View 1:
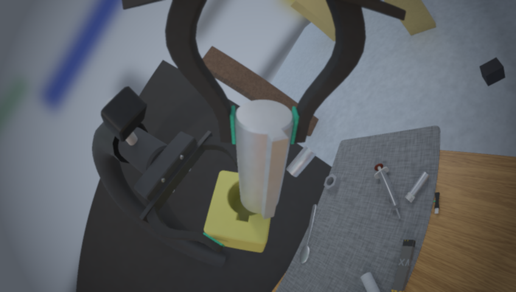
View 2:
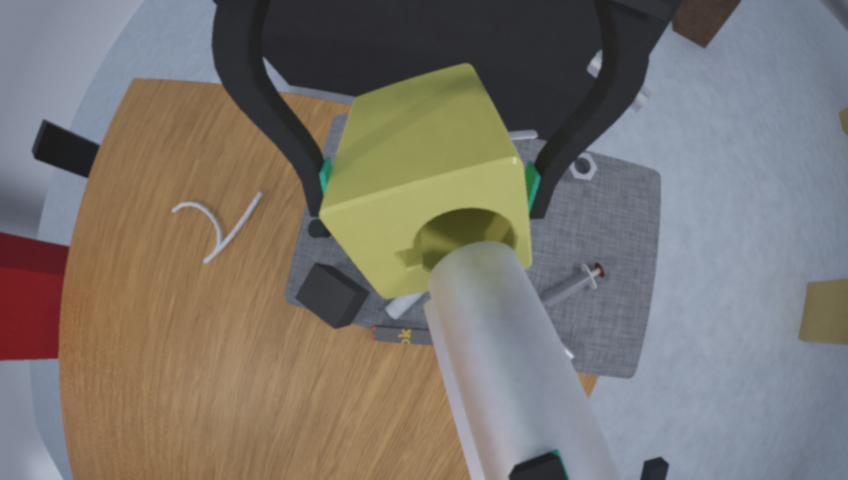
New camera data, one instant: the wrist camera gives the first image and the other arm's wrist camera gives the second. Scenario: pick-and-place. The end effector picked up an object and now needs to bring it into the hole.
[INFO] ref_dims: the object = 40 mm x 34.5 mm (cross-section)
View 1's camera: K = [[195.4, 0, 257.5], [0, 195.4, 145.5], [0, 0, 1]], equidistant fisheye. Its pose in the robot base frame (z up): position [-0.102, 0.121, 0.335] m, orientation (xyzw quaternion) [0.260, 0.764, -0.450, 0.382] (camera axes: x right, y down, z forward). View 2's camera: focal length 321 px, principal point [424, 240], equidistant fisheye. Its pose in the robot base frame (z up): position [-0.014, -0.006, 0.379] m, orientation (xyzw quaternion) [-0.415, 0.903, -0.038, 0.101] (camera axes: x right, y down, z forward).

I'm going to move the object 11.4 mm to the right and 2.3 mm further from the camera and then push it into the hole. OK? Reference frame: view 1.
No. That move goes the wrong way. Tilt the object's back end 11 degrees nearer to the camera, pivoting on its tip. Roll it 28 degrees clockwise, as seen from its back end. Shift the object 11.4 mm to the left and 2.3 mm further from the camera. Then slide it straight in.
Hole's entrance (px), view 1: [247, 196]
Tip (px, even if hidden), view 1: [259, 197]
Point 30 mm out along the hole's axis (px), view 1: [245, 182]
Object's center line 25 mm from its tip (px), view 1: [260, 180]
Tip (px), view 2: [472, 272]
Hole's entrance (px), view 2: [465, 247]
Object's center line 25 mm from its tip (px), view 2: [495, 329]
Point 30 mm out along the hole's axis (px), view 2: [476, 324]
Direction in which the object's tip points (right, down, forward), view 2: [-0.22, -0.68, 0.70]
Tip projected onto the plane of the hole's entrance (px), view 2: [471, 265]
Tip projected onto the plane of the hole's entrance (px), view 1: [259, 198]
